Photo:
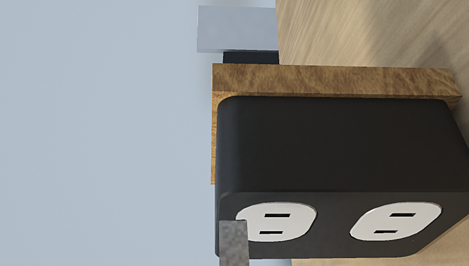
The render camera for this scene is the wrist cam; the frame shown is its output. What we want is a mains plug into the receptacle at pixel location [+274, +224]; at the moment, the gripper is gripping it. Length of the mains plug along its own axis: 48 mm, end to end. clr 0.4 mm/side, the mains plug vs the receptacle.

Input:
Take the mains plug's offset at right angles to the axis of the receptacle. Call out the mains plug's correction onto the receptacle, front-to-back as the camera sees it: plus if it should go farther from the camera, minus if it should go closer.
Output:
+19.4 mm
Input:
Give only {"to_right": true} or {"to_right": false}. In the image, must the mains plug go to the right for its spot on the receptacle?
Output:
{"to_right": true}
